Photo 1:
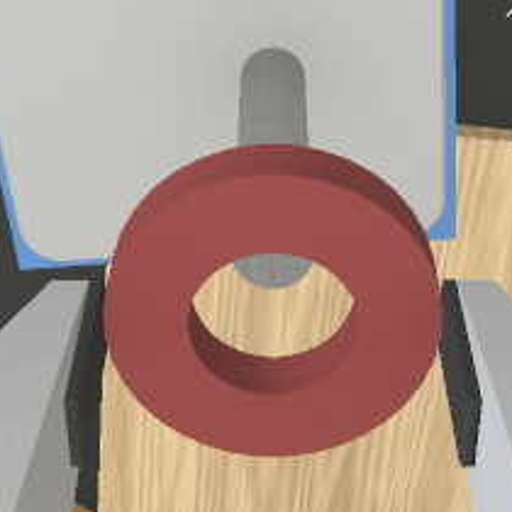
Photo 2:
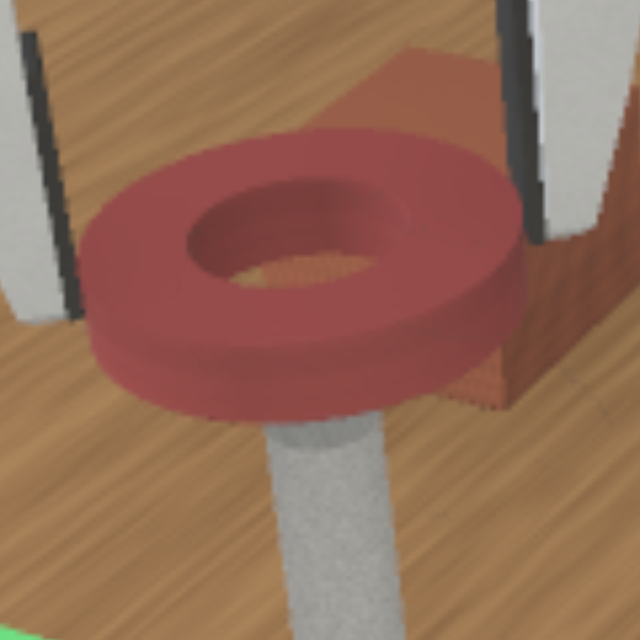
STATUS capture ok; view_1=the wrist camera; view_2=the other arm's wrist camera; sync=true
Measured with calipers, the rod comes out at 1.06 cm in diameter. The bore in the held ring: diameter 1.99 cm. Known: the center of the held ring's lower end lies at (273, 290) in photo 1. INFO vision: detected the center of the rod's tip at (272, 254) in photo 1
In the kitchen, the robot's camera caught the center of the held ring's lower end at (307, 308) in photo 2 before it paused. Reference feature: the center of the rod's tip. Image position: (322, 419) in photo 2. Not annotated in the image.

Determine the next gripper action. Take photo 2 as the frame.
It's lined up and straight, so slide it straight on.
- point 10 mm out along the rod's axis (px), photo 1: (272, 296)
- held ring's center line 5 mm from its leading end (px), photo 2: (301, 259)
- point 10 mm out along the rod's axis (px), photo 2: (310, 324)
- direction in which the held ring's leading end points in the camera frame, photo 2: [0.12, 0.82, 0.56]
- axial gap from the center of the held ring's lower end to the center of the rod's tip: 10.8 mm
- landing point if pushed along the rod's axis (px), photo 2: (320, 411)
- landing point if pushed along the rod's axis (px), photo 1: (273, 245)
